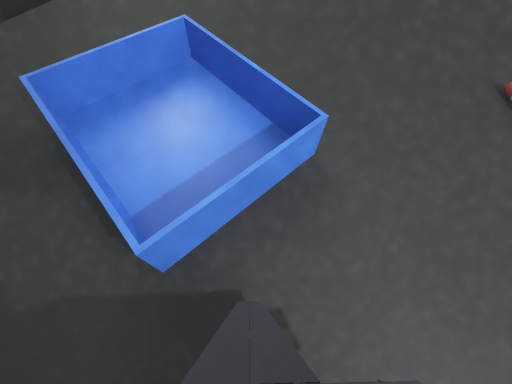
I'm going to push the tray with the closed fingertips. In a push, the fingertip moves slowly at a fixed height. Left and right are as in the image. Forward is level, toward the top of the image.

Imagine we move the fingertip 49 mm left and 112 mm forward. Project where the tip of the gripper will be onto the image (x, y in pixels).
(191, 154)

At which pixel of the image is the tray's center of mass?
(178, 124)

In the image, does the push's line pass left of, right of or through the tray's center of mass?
Through it

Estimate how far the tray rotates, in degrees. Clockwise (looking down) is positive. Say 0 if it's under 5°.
0

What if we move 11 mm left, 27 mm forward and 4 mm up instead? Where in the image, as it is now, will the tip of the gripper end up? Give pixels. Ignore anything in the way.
(233, 256)
